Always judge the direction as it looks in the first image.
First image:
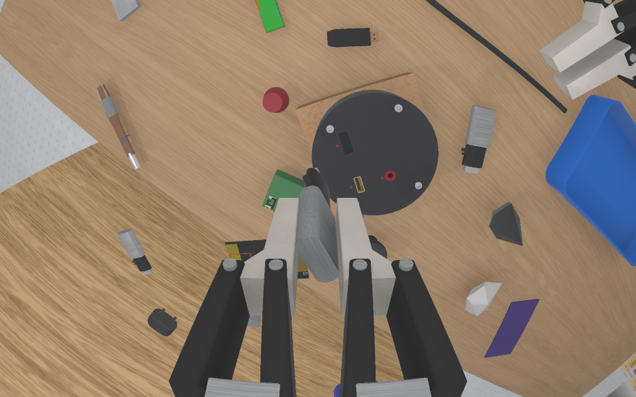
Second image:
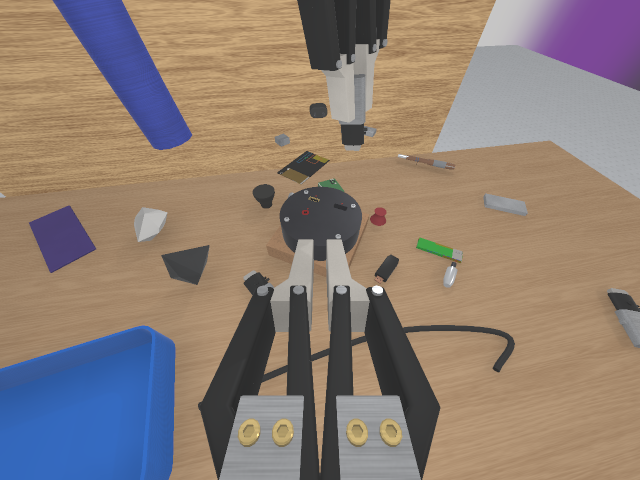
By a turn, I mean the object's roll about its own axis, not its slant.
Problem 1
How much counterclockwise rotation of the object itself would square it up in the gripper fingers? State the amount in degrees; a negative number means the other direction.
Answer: -24
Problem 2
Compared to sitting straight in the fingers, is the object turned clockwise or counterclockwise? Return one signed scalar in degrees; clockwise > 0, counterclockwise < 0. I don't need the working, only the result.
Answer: -24
